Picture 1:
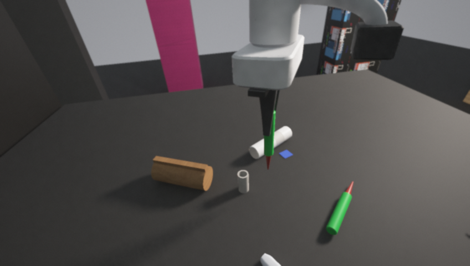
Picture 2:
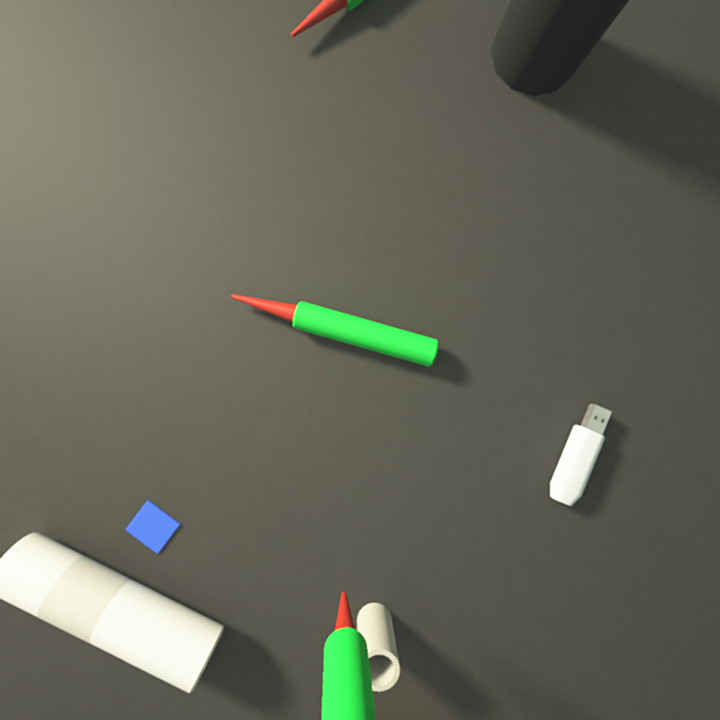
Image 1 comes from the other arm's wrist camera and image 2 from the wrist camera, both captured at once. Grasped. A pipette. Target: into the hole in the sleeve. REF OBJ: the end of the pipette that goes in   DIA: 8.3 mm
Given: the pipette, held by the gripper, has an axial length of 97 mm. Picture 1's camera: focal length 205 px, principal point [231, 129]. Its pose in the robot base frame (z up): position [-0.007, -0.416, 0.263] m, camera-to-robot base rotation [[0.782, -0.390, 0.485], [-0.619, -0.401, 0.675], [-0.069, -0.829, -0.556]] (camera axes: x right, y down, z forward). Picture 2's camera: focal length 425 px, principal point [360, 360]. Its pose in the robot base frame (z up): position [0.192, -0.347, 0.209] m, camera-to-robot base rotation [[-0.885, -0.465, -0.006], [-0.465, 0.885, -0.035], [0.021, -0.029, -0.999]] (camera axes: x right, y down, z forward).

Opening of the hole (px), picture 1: [242, 173]
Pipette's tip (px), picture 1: [268, 169]
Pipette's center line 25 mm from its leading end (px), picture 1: [268, 156]
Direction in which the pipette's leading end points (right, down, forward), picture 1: [0.08, 0.81, 0.58]
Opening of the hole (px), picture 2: [379, 670]
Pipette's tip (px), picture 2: [344, 593]
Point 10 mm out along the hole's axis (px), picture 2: [380, 689]
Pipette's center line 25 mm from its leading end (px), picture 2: [345, 635]
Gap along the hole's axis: 8.2 mm
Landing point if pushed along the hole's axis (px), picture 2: [344, 583]
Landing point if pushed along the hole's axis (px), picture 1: [267, 173]
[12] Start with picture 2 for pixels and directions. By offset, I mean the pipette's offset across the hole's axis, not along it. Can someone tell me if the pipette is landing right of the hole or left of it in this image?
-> It's landing left of it.
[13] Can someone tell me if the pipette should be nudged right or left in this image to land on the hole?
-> It should be nudged right.
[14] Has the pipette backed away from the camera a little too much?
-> No
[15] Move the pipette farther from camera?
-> Yes
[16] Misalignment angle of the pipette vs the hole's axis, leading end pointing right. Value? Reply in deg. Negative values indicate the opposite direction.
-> -2
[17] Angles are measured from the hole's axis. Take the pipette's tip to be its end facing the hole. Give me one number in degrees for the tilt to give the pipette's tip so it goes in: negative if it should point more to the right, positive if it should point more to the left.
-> -2°
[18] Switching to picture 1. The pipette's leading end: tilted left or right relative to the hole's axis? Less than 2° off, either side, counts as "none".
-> none
